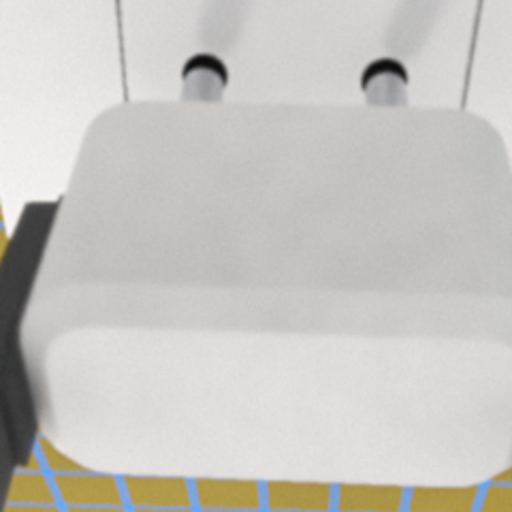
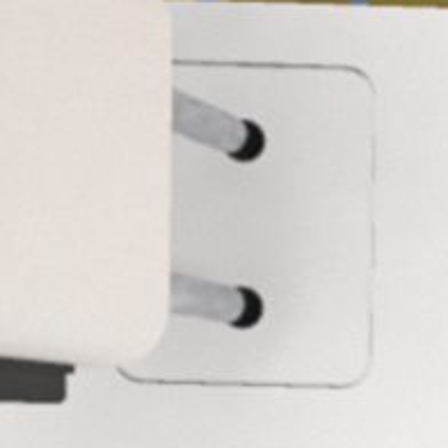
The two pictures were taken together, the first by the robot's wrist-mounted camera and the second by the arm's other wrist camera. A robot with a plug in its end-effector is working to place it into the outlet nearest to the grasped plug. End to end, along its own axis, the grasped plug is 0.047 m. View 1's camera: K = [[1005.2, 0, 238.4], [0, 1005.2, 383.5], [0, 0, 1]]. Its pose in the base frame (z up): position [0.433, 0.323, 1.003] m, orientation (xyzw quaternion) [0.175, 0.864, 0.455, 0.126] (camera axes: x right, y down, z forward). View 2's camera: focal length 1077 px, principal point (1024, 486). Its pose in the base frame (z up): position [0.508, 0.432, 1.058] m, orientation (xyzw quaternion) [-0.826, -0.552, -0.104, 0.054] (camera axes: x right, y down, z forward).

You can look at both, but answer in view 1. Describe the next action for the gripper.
It's lined up and straight, so push it straight in.

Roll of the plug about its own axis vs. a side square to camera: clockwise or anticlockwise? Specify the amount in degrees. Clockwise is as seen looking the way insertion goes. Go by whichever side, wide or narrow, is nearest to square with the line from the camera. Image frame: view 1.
0°
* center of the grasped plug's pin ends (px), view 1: (294, 88)
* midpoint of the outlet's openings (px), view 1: (294, 77)
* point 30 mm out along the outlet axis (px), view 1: (287, 244)
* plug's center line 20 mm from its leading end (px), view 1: (290, 195)
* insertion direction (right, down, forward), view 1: [0.06, -0.69, 0.72]
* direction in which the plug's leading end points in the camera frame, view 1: [0.05, -0.69, 0.72]
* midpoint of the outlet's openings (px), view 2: (242, 224)
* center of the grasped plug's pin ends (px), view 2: (228, 219)
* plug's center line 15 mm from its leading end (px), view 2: (118, 183)
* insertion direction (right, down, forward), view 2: [-0.02, -0.02, 1.00]
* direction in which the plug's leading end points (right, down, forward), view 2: [-0.02, -0.02, 1.00]
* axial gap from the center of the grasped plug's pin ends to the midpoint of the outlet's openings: 2.4 mm
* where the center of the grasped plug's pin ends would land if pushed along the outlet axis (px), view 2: (243, 224)
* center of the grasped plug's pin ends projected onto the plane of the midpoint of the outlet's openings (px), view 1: (294, 77)
